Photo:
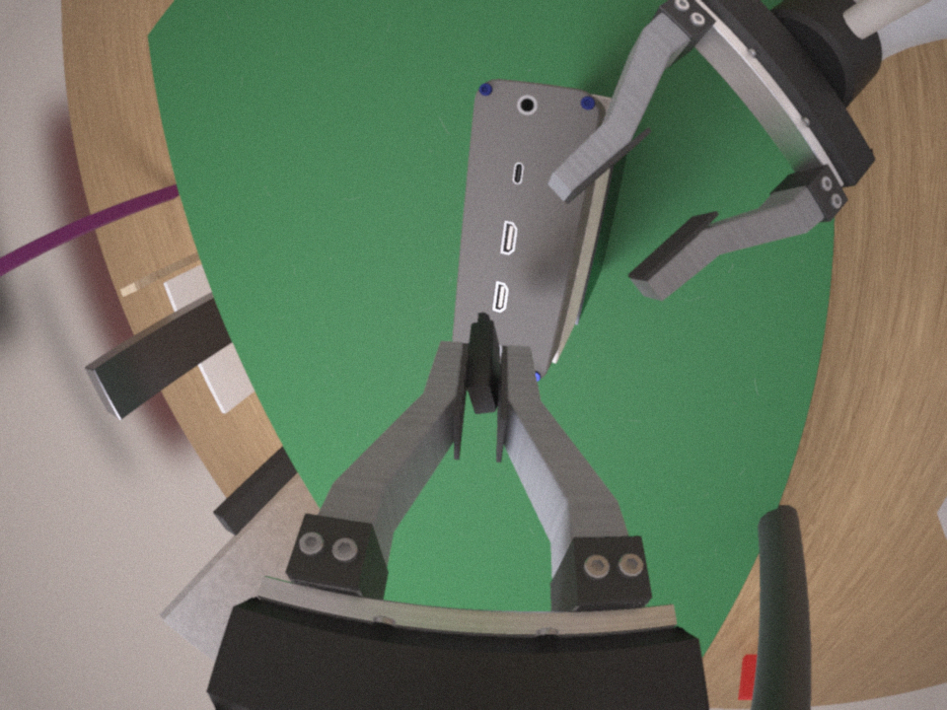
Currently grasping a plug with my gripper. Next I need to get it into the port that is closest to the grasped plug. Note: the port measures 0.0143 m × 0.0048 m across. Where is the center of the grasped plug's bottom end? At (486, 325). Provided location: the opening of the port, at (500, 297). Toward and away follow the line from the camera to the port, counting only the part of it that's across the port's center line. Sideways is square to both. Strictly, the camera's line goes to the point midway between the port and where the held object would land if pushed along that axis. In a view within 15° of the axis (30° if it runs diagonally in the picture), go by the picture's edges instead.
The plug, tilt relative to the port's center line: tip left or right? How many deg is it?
19.5° left

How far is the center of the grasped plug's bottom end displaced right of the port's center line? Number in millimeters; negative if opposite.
3.8

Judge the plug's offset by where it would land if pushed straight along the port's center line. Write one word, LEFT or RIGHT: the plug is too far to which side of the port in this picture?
RIGHT

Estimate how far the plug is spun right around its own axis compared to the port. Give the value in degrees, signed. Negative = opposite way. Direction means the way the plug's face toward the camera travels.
-17.8

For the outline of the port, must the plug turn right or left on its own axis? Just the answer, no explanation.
right
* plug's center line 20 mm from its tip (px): (484, 351)
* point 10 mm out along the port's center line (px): (493, 305)

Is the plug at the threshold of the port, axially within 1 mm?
no
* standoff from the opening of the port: 25.4 mm
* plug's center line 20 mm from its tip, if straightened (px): (467, 346)
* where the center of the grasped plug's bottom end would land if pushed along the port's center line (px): (506, 303)
